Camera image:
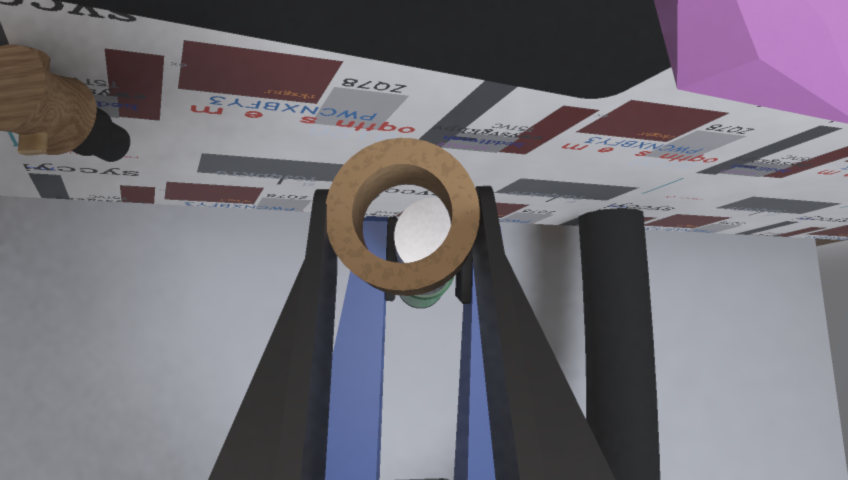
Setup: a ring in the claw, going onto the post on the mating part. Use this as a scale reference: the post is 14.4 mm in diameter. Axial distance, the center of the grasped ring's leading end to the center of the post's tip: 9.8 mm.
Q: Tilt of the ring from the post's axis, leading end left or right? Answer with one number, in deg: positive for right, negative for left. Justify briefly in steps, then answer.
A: Leading end at (406,228)
10 mm back along its center line: (403,218)
If it were straight, that would be at (406,218)
The difference has a component of 3.0 px left
At about 6.44 px/mm, that's 3.0 / 6.44 = 0.5 mm
Its tail end leans asin(0.5 / 10) = 3° that way, so its leading end points right
Final answer: 3
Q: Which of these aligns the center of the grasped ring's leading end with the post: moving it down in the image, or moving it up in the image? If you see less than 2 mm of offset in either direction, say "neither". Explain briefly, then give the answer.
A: Leading end at (406,228), post at (433,236)
Gap along the axis ≈ 9.8 mm
Pushed straight on, it lands at (406,236)
Its miss has a component of 0.1 px up in the image
Scale that way ≈ 5.4 px/mm
Offset = 0.1 / 5.4 = 0.0 mm
Final answer: neither
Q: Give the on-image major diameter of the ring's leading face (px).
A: 136 px
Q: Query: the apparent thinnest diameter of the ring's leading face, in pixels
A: 133 px
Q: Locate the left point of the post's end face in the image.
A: (394,236)
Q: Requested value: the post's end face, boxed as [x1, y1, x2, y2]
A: [394, 197, 472, 275]
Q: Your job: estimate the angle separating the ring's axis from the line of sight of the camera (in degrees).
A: 9°
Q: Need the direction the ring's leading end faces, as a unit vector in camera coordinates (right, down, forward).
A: [0.02, 0.13, 0.99]
